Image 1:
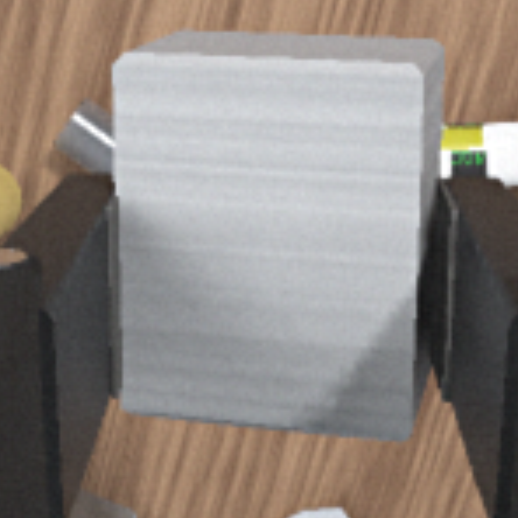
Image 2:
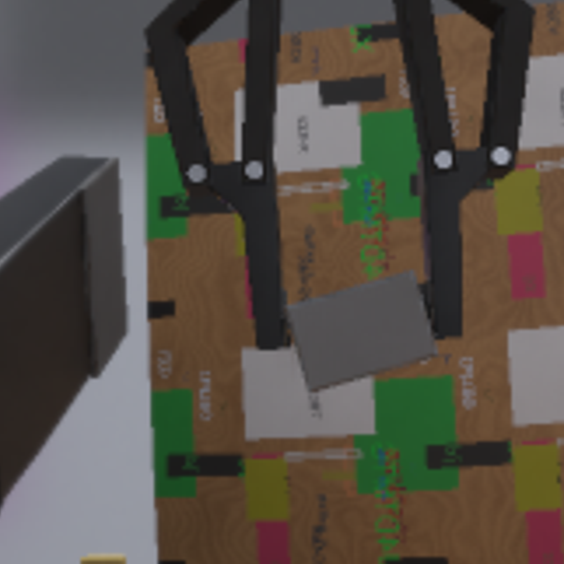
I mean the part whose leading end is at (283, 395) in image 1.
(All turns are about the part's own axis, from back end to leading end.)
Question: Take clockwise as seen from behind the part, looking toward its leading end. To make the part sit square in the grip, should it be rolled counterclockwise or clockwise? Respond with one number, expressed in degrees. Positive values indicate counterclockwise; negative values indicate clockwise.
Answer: 12
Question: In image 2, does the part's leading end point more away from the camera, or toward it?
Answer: Toward
